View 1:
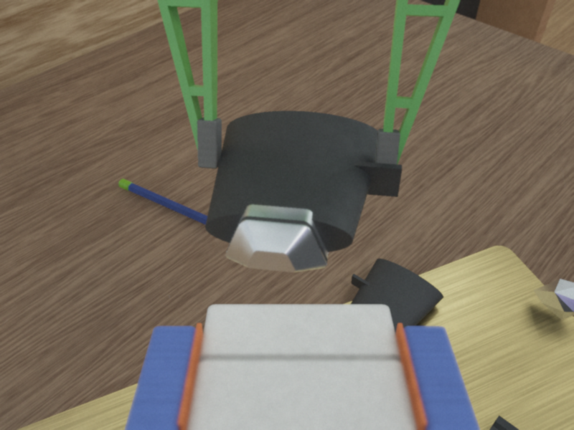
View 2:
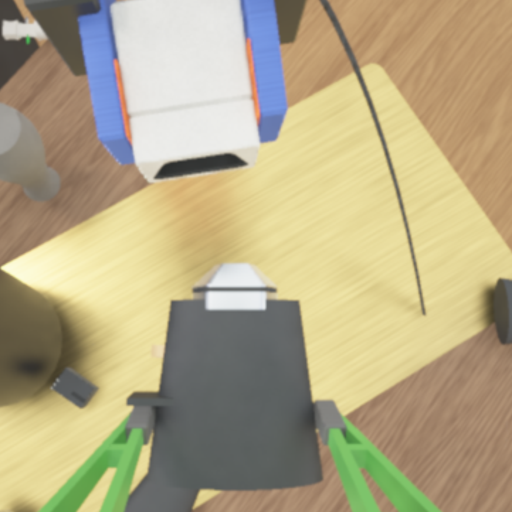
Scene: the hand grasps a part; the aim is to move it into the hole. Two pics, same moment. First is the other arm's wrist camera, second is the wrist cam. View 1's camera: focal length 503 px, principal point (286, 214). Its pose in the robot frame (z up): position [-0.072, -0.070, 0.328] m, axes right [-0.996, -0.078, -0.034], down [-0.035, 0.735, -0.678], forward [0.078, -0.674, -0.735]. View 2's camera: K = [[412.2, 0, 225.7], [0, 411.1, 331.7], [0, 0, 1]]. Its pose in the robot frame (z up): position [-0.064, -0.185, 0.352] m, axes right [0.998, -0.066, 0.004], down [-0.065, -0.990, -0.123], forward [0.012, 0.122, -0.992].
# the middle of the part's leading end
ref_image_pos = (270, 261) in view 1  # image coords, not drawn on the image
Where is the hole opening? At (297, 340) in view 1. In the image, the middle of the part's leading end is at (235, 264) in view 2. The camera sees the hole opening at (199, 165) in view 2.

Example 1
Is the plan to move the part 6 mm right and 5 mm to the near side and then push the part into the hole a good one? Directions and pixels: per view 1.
No. Tilt the part's back end 8° left and 2° to the far side, pivoting on its tip. Then make that move, and guide it straight in.
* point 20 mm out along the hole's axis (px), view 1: (296, 274)
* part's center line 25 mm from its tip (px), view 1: (285, 204)
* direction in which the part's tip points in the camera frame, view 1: [-0.15, 0.59, -0.79]
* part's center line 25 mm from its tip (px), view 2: (235, 342)
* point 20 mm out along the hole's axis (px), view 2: (209, 233)
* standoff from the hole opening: 30 mm
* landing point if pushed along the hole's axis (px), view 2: (221, 167)
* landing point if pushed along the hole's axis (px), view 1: (266, 355)
